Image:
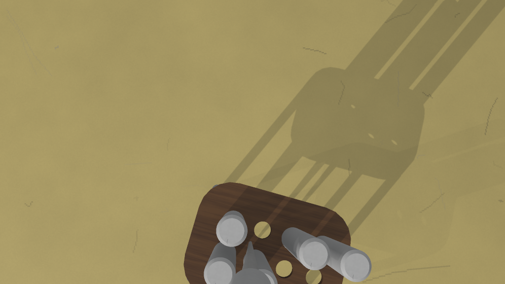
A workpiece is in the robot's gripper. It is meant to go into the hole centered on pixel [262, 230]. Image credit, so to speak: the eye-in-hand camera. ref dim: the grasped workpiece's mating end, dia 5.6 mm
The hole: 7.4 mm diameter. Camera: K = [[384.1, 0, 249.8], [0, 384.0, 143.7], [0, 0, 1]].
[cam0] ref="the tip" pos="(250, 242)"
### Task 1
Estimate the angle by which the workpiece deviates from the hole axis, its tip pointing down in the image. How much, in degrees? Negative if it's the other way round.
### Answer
-6
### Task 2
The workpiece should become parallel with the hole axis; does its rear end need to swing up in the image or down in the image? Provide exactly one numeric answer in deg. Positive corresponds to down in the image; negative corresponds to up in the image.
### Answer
-6
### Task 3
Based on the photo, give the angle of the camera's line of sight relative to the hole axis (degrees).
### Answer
6 degrees
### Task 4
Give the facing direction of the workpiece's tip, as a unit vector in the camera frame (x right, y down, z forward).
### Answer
[0.00, 0.05, 1.00]
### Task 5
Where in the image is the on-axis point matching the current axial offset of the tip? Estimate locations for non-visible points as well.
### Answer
(268, 236)
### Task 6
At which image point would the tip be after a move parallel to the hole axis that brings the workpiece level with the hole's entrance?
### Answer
(247, 235)
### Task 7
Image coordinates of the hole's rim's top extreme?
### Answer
(262, 221)
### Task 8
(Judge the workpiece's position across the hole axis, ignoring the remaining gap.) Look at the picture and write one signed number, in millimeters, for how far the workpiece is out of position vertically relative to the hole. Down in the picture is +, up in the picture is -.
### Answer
+2.0 mm
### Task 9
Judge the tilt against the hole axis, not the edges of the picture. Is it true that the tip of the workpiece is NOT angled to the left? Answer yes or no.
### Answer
yes
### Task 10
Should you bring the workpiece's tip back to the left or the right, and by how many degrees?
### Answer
The left, 2°
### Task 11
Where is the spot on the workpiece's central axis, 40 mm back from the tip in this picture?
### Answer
(250, 276)
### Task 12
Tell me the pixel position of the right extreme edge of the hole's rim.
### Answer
(271, 230)
